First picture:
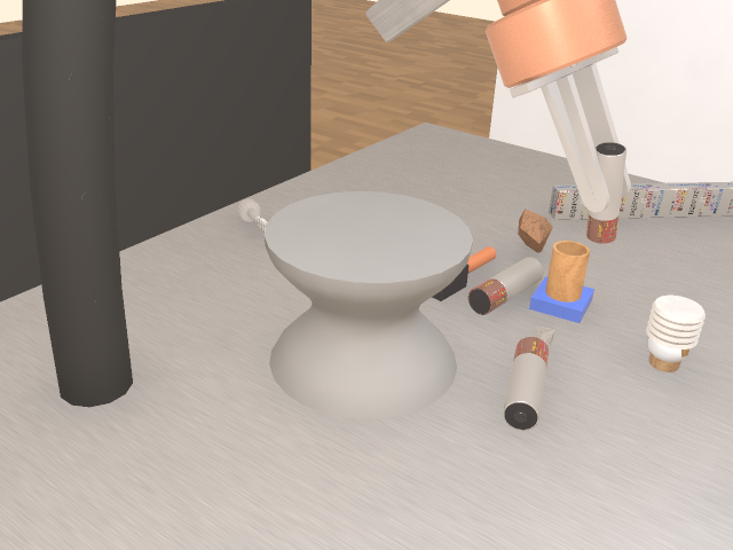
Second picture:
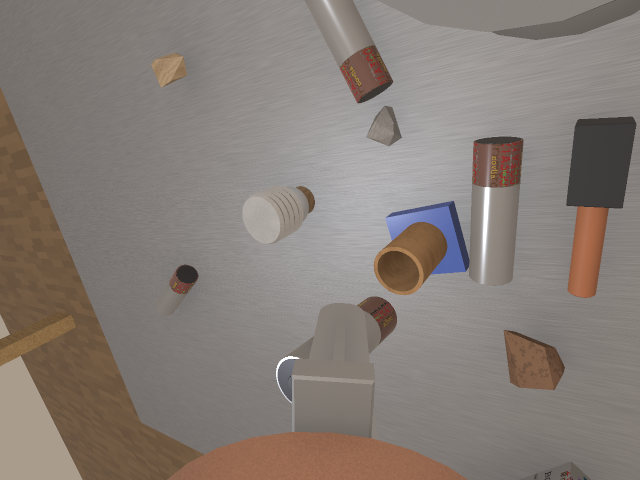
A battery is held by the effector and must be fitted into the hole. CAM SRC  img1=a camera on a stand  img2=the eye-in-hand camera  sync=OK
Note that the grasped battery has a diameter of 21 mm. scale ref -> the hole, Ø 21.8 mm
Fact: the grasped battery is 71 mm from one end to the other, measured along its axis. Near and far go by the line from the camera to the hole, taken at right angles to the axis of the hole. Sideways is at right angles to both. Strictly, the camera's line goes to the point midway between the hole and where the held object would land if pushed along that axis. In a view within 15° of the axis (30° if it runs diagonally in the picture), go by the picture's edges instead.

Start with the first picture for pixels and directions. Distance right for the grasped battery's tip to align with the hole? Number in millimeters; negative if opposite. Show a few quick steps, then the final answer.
Tip at (601, 236), hole at (571, 248)
Gap along the axis ≈ 5.4 mm
Pushed straight in, it lands at (599, 242)
Its miss has a component of 26.6 px right
Scale that way ≈ 1.43 px/mm
Offset = 26.6 / 1.43 = 18.6 mm
=> -18.6

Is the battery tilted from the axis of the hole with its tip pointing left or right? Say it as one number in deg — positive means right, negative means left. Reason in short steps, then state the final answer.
Tip at (601, 236)
50 mm back along its center line: (607, 175)
If it were straight, that would be at (614, 171)
The difference has a component of 6.3 px left
At about 1.51 px/mm, that's 6.3 / 1.51 = 4.2 mm
Its tail end leans asin(4.2 / 50) = 5° that way, so its tip points right
=> +5

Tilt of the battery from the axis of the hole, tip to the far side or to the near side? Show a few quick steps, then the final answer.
If it were straight, the battery would be seen about 66° from end-on
It's seen about 57° from end-on
Its tail end leans 66 - 57 = 9° to the near side, so its tip points to the far side
=> Far side

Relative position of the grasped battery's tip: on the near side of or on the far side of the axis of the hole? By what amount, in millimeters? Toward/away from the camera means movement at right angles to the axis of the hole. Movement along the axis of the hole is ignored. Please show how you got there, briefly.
The first picture: tip at (601, 236), hole at (571, 248)
The second picture: tip at (378, 315), hole at (397, 271)
Let g be the gap along the axis, d the offset away from the first picture's camera, and s the offset to the right in the first picture
s ≈ 18.6 mm
In the first picture it looks 12.6 mm out along the axis: 0.9 g + 0.43 d - 0.01 s = 12.6
In the second picture it looks 8.2 mm across the axis (right is positive): 0.9 d - 0.45 s = 8.2
Solving: g = 5.4 mm, d = 18.4 mm
=> 18.4 mm to the far side
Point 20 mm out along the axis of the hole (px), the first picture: (576, 223)
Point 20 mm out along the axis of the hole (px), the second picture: (380, 289)
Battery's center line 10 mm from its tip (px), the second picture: (369, 322)
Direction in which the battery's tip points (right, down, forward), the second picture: [0.54, -0.20, 0.82]
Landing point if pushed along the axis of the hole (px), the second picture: (382, 310)
